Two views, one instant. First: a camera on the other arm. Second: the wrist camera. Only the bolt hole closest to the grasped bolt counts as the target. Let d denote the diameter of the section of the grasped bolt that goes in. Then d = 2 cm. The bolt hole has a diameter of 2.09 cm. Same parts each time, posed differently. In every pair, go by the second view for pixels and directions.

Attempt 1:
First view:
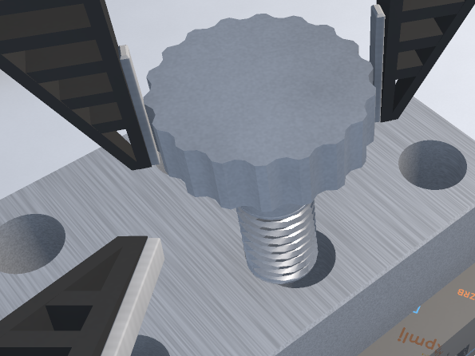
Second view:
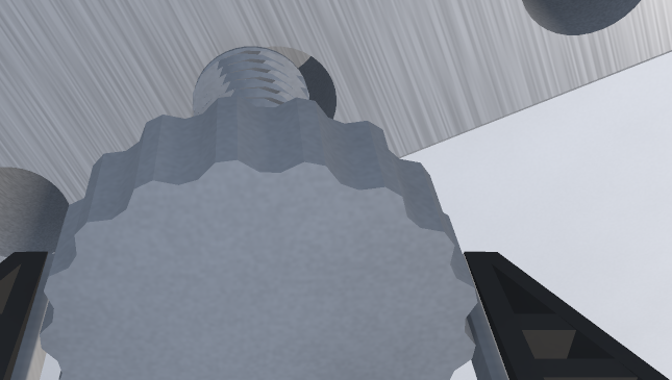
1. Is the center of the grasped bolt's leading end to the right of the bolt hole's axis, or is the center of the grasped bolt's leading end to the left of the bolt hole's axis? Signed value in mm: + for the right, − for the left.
-4.0
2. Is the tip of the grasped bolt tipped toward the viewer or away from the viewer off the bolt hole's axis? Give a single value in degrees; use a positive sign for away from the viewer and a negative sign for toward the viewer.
0
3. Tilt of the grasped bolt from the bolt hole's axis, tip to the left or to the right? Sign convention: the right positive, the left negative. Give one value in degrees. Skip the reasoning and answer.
0
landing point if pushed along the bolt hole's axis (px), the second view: (250, 98)

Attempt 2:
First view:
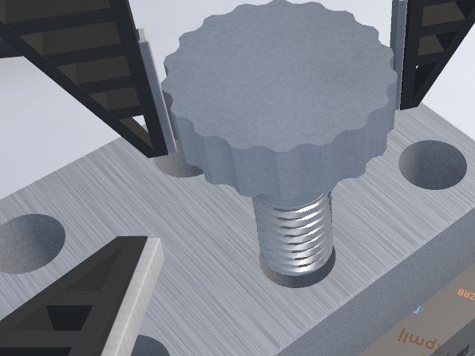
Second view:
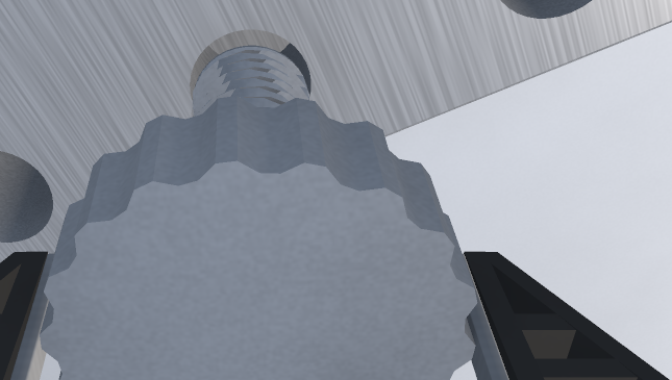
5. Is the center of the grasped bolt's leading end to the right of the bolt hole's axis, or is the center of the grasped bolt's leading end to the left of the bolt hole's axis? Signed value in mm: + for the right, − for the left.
0.0
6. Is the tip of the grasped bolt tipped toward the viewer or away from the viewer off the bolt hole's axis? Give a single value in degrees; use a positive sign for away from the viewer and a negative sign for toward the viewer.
0
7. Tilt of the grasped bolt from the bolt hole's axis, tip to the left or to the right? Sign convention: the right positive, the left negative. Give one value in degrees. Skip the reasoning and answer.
0
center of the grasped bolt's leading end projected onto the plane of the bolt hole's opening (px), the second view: (250, 87)

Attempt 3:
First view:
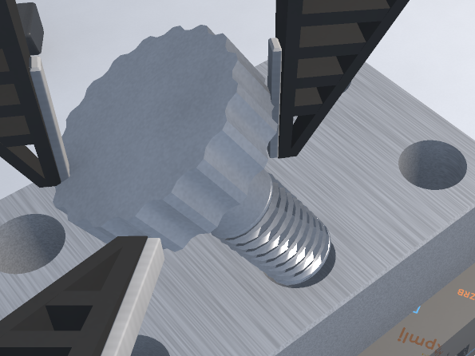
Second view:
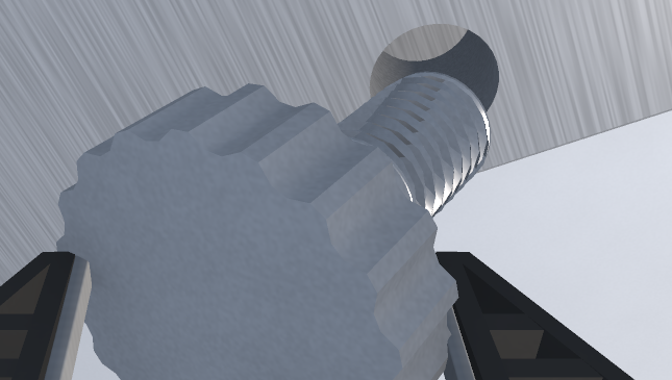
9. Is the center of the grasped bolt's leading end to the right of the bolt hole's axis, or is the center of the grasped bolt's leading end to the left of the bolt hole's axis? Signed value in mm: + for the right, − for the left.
-1.1
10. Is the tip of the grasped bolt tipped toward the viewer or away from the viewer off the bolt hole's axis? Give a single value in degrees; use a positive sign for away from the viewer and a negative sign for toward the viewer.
11
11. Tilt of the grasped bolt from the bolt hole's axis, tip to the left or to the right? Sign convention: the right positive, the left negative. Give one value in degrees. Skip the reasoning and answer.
28
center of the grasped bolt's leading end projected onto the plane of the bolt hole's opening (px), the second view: (430, 107)
